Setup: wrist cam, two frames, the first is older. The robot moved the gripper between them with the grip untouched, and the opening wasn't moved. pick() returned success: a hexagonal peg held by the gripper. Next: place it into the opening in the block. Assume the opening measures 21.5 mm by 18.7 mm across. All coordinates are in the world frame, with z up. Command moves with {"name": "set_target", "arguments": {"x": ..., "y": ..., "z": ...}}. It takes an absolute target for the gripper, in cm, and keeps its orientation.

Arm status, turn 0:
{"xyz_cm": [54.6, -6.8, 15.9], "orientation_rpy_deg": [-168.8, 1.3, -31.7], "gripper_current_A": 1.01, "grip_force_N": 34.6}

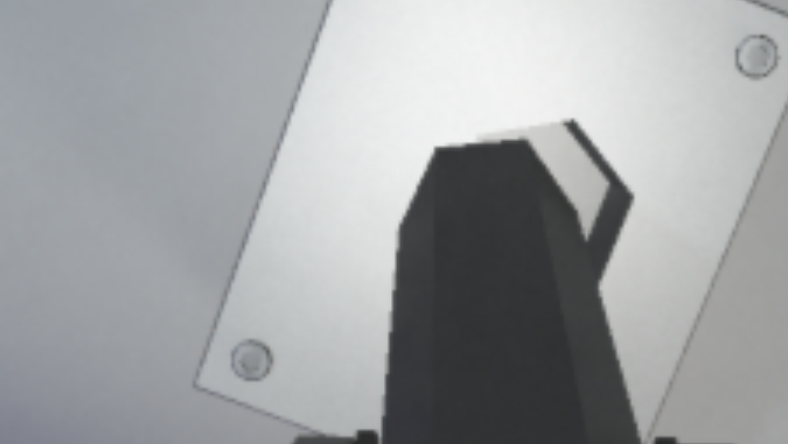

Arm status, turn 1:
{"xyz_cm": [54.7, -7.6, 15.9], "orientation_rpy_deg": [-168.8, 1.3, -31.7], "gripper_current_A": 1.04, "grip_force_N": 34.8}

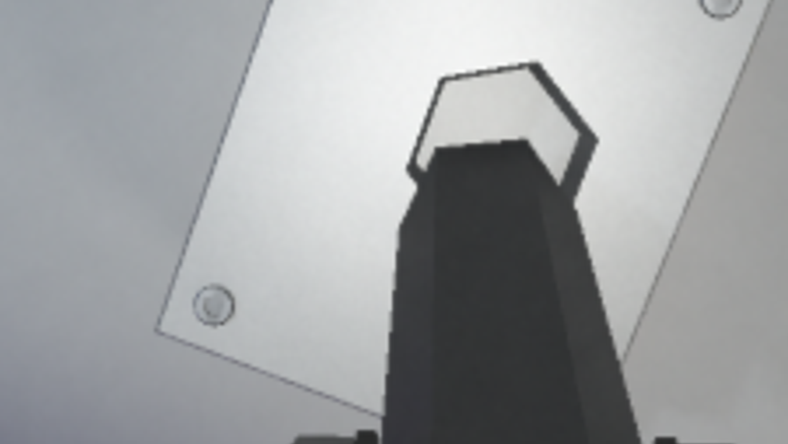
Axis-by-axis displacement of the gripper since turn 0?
[0.1, -0.8, 0.0]
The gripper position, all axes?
[54.7, -7.6, 15.9]
